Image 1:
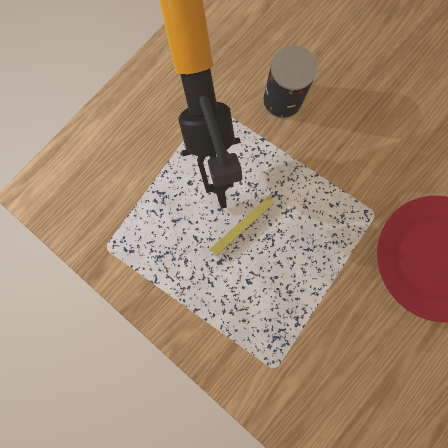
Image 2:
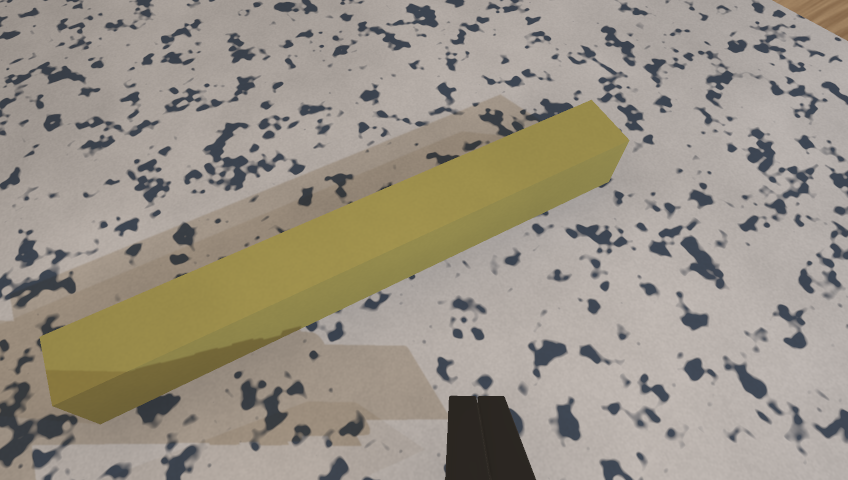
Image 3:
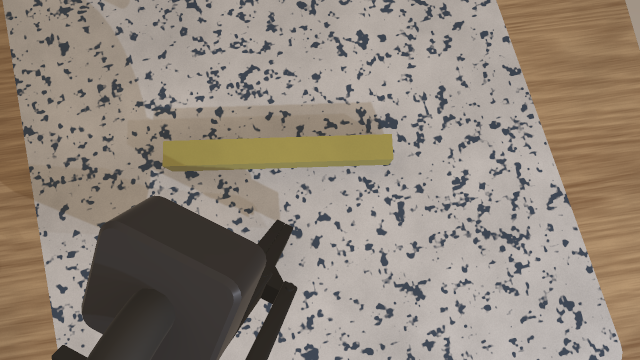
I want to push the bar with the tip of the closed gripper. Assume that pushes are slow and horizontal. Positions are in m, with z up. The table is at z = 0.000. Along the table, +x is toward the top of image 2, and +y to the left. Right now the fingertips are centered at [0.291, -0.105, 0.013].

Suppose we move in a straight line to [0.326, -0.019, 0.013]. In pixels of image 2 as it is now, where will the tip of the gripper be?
[101, 269]

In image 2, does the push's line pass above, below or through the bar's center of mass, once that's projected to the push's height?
Below it

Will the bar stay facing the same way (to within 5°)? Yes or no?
No

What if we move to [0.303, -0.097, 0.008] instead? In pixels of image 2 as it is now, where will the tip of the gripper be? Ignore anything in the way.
[434, 371]
